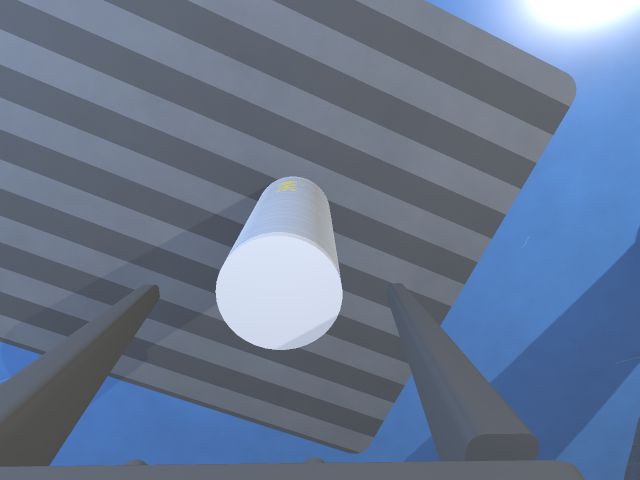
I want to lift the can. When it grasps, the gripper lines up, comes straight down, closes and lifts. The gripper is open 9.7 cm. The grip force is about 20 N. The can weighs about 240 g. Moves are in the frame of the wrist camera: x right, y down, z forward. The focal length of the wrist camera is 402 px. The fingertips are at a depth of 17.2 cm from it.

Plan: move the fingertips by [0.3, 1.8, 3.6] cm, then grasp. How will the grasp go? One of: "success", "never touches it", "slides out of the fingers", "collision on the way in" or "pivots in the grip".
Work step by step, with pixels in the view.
Open fingertips: [192, 318] and [381, 317]
Their height above the table: 10.3 cm
Way in: clear.
The fingers overlap it by 3.1 cm from their tips.
They meet a corner or a slope.
That's too steep for friction to hold.
Answer: slides out of the fingers

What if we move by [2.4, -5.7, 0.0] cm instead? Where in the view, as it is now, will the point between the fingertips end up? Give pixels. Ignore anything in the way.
[330, 158]

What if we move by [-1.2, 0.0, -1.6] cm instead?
[237, 296]

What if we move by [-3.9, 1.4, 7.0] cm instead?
[222, 298]

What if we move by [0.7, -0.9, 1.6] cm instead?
[291, 267]

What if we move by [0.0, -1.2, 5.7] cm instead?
[285, 257]

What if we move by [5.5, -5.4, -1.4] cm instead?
[410, 158]

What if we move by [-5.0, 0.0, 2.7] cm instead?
[180, 284]

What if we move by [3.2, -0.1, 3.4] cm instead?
[344, 281]
